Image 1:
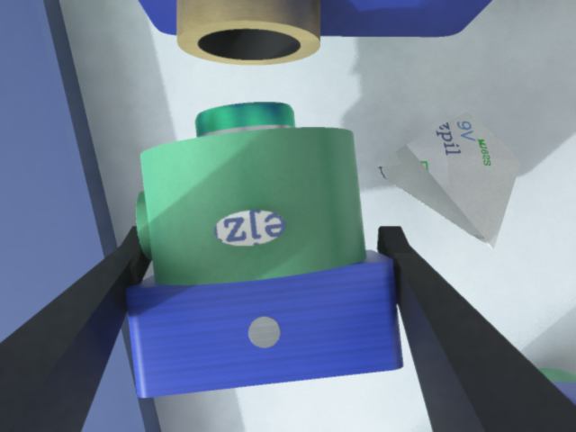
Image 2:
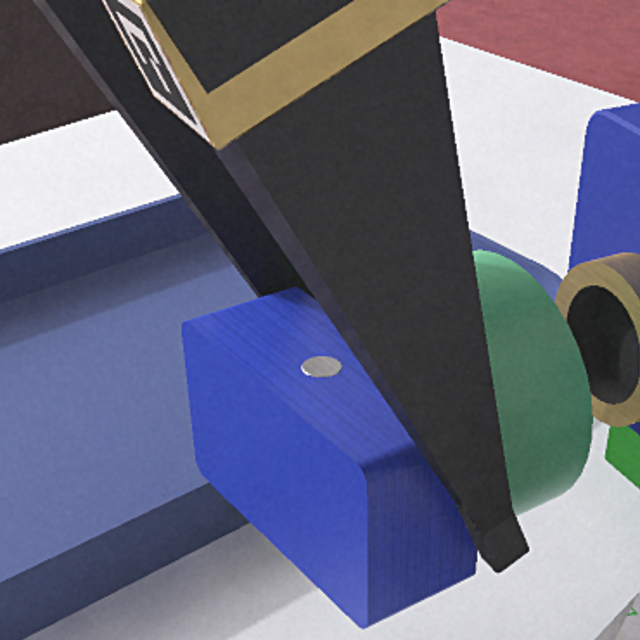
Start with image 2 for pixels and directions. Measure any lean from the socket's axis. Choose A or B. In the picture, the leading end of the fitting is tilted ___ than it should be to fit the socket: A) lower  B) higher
B

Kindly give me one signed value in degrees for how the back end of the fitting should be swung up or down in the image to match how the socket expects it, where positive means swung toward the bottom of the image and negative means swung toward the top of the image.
-4°

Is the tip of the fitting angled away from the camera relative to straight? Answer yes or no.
yes

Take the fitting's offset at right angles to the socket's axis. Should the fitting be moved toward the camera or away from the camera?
toward the camera

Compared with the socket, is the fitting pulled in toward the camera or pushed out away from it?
Pushed out
